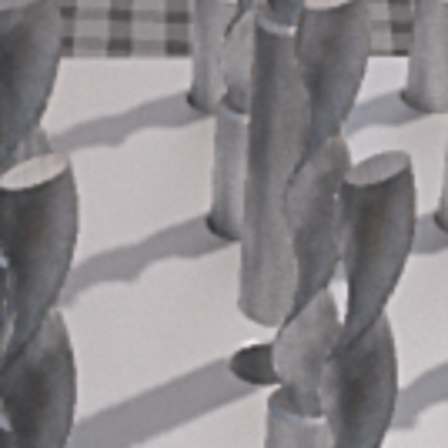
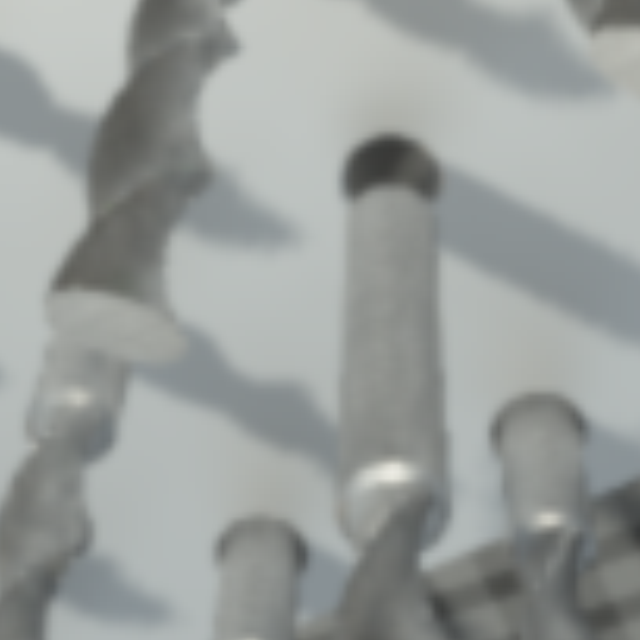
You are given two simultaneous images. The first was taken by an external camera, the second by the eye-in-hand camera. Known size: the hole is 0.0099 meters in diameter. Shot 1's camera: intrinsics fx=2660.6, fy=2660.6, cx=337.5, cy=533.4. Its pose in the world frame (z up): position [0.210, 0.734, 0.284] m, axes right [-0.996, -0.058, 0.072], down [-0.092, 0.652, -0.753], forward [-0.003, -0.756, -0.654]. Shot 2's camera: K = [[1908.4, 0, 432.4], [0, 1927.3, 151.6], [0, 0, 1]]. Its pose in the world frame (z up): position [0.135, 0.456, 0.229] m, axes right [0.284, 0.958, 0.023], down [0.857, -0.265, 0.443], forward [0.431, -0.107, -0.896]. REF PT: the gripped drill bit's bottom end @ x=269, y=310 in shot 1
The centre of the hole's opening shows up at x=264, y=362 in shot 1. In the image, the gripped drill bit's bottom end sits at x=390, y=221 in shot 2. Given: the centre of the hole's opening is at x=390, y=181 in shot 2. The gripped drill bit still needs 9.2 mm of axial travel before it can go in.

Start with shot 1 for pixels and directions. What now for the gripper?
It's lined up and straight, so slide it straight in.
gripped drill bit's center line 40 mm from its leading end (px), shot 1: x=285, y=64
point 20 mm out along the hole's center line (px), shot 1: x=272, y=247
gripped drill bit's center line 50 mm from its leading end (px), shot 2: x=393, y=536
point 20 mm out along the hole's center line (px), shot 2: x=391, y=278
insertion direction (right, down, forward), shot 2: [-0.02, -0.44, 0.90]
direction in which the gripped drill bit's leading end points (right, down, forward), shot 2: [-0.02, -0.44, 0.90]
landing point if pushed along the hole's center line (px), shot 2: x=390, y=179
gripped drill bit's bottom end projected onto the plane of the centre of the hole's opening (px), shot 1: x=266, y=362
